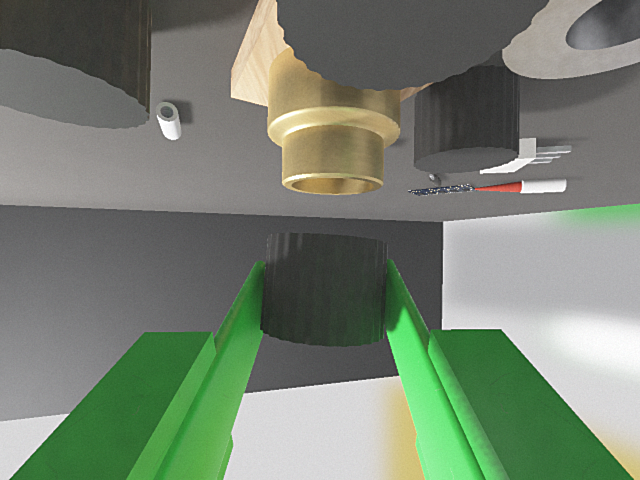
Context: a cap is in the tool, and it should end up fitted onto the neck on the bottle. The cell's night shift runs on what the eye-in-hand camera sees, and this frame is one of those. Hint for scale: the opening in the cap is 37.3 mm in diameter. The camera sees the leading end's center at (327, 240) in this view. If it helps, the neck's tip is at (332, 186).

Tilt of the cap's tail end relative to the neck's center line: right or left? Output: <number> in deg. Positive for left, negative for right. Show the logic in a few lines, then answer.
Leading end at (327, 240)
30 mm back along its center line: (322, 325)
If it were straight, that would be at (326, 323)
The difference has a component of 4.1 px left
At about 2.81 px/mm, that's 4.1 / 2.81 = 1.5 mm
Its tail end leans asin(1.5 / 30) = 3° that way, so its leading end points right
Answer: +3
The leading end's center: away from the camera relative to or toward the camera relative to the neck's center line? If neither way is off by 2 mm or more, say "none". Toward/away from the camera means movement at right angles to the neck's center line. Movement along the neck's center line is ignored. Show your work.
Leading end at (327, 240), neck at (332, 186)
Gap along the axis ≈ 19.4 mm
Pushed straight on, it lands at (328, 186)
Its miss has a component of 0.1 px away from the camera
Scale that way ≈ 0.53 px/mm
Offset = 0.1 / 0.53 = 0.2 mm
Answer: none
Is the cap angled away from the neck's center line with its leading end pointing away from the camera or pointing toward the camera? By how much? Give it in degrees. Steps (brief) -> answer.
Leading end at (327, 240)
30 mm back along its center line: (322, 325)
If it were straight, that would be at (326, 323)
The difference has a component of 2.2 px toward the camera
At about 0.83 px/mm, that's 2.2 / 0.83 = 2.7 mm
Its tail end leans asin(2.7 / 30) = 5° that way, so its leading end points away from the camera
Answer: Away, 5 degrees
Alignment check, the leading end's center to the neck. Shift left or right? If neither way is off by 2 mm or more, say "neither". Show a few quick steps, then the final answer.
Leading end at (327, 240), neck at (332, 186)
Gap along the axis ≈ 19.4 mm
Pushed straight on, it lands at (328, 186)
Its miss has a component of 3.9 px left
Scale that way ≈ 2.77 px/mm
Offset = 3.9 / 2.77 = 1.4 mm
Answer: neither
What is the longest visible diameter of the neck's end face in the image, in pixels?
97 px
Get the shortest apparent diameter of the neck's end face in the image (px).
19 px
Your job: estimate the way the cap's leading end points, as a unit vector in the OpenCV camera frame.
[0.07, -0.99, 0.10]
